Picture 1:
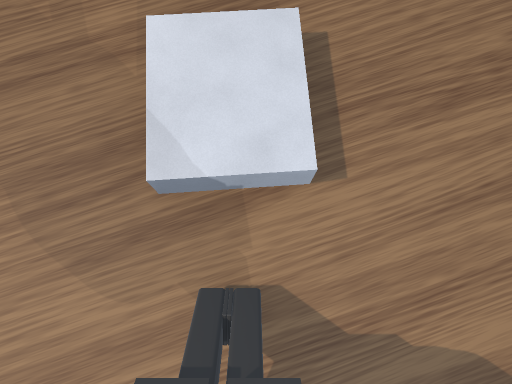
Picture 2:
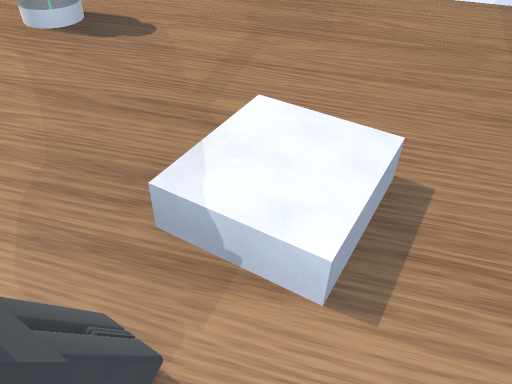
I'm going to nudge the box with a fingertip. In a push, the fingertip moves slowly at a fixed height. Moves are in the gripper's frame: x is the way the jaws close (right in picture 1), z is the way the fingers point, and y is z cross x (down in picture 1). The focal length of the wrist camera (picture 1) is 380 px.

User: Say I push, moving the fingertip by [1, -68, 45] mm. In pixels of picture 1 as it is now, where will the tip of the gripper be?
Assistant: [234, 136]

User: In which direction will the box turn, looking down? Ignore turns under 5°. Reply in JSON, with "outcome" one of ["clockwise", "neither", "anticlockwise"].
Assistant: {"outcome": "neither"}

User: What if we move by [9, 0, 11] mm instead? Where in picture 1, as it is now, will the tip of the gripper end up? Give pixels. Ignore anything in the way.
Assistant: [249, 288]
